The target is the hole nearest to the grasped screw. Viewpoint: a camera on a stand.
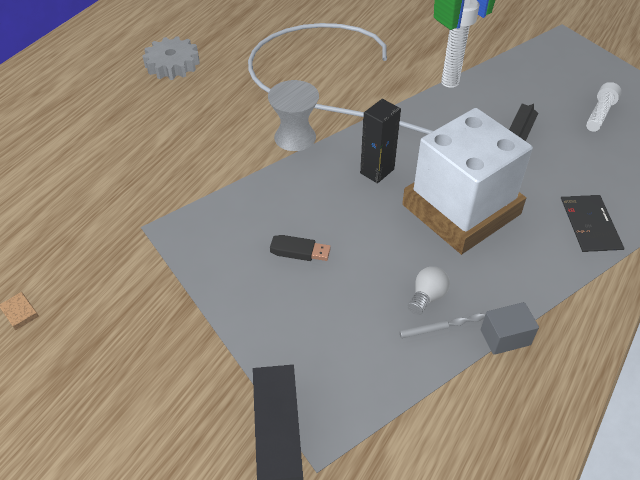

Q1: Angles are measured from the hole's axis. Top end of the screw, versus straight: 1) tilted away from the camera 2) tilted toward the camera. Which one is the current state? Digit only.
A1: 1
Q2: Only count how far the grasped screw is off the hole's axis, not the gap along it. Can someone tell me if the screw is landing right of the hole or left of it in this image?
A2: It's landing left of it.
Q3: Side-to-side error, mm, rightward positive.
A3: -2 mm
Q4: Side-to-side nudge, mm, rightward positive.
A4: 2 mm
